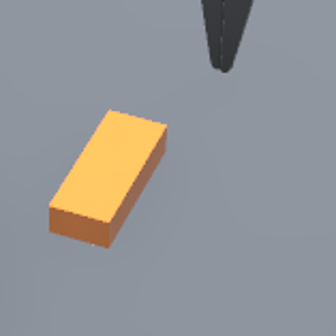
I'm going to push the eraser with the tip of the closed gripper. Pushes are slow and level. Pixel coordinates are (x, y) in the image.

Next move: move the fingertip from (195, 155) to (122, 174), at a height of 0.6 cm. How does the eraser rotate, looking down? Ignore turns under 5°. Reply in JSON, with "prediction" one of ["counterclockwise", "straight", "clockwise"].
{"prediction": "counterclockwise"}
